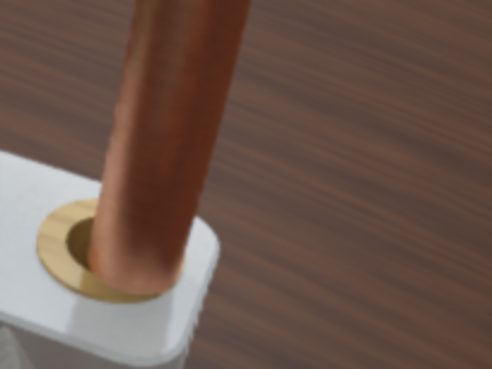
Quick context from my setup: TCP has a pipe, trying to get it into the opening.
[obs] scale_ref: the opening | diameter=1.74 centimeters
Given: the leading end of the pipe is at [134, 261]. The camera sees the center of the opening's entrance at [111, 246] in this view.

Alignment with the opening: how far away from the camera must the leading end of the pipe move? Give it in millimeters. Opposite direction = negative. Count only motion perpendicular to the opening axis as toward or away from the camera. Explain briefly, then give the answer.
Tip at [134, 261], opening at [111, 246]
Gap along the axis ≈ 2.5 mm
Pushed straight in, it lands at [131, 271]
Its miss has a component of 19.9 px closer to the camera
Scale that way ≈ 3.59 px/mm
Offset = 19.9 / 3.59 = 5.5 mm
Final answer: 5.5
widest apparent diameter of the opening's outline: 93 px
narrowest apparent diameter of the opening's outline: 61 px
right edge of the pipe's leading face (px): [179, 272]
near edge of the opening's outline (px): [104, 276]
